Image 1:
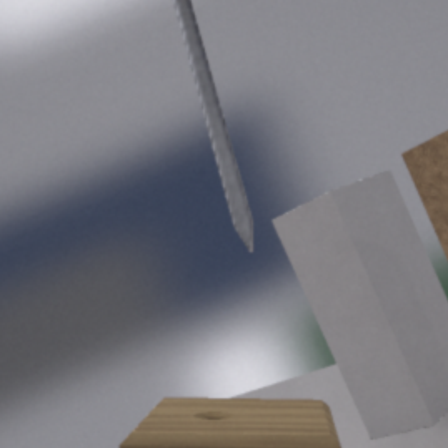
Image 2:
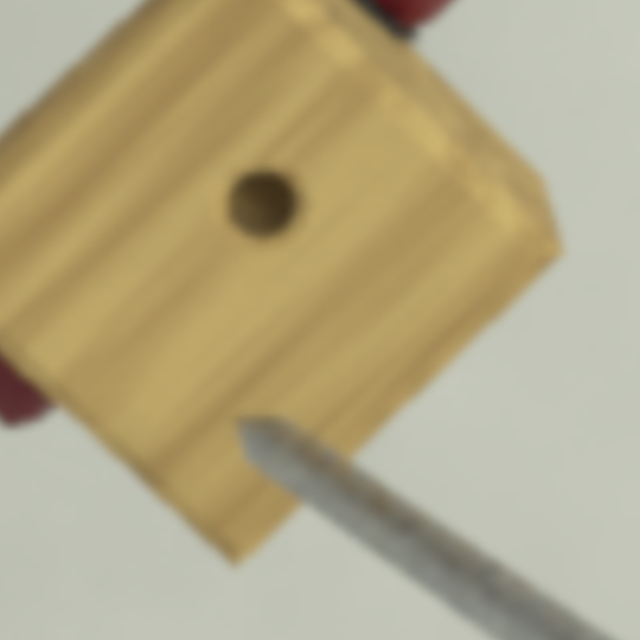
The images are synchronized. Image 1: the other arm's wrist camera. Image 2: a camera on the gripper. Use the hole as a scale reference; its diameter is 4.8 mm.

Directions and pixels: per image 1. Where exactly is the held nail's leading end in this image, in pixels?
(251, 251)

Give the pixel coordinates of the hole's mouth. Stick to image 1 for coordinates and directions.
(214, 415)

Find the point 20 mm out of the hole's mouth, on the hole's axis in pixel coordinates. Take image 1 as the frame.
(214, 288)

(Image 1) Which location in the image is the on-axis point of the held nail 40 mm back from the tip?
(193, 43)

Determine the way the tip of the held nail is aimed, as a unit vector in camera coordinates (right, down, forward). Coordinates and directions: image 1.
[0.25, 0.93, -0.25]

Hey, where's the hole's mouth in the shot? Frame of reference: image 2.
(261, 206)

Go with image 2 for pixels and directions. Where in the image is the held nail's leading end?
(237, 419)

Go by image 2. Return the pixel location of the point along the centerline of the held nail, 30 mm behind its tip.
(466, 579)

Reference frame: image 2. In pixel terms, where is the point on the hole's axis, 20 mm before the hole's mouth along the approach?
(248, 273)

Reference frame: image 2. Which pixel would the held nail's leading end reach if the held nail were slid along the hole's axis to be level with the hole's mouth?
(255, 313)

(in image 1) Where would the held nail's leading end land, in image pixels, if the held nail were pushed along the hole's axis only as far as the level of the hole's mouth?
(249, 410)

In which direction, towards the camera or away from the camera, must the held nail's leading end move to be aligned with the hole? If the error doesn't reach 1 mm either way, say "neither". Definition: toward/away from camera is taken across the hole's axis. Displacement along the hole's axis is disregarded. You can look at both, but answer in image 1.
Towards

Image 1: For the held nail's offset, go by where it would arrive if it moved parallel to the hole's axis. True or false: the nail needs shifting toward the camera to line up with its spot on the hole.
True

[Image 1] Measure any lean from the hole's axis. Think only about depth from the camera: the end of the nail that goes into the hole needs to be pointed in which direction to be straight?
Away from the camera

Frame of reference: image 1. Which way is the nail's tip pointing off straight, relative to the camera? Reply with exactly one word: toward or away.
toward

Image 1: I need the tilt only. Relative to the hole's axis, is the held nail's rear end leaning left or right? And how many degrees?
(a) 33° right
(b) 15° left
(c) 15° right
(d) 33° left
b

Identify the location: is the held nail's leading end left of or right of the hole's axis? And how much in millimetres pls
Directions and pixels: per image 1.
Right, 6 mm

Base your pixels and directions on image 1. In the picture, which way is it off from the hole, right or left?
right

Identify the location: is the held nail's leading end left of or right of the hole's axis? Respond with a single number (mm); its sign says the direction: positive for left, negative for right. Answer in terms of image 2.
+1

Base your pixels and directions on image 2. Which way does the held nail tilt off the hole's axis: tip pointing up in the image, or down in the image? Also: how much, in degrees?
Up, 2°

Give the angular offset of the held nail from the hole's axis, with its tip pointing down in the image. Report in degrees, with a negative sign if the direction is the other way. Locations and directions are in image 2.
-2

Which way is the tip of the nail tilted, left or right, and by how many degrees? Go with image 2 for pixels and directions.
Left, 24 degrees
